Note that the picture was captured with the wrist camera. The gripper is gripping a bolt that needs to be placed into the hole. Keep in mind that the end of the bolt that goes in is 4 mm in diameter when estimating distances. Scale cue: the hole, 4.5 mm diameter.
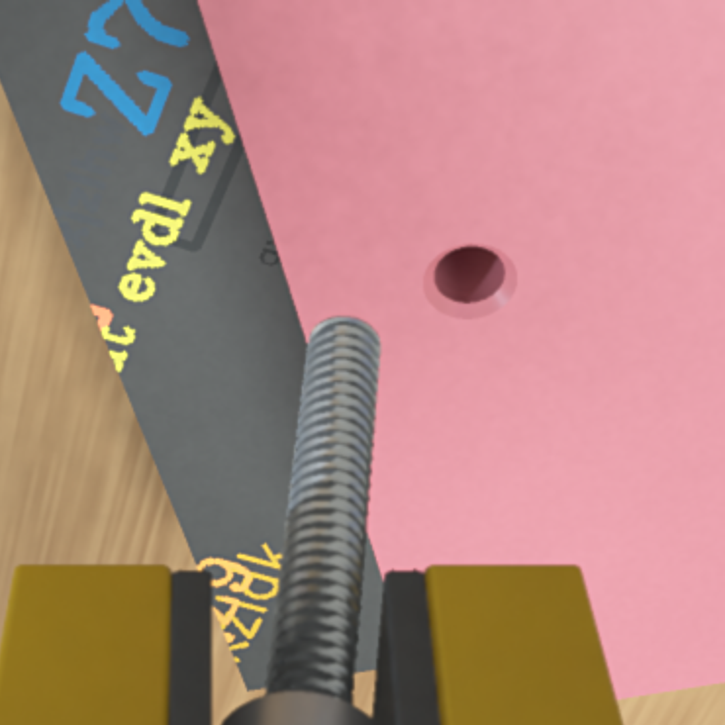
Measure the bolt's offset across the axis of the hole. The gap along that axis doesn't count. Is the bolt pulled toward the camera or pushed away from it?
pulled

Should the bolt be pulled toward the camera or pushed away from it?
pushed

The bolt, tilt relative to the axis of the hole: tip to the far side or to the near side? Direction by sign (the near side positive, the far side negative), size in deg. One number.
-1

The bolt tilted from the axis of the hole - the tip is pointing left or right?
right

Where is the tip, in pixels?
(344, 342)

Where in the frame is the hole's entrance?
(470, 281)

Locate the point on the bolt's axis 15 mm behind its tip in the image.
(324, 538)

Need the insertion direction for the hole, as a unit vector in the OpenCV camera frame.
[0.03, -0.70, 0.72]

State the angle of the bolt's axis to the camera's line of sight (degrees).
38

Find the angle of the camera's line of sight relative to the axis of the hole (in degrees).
37

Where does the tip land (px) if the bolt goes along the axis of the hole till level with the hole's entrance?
(338, 131)
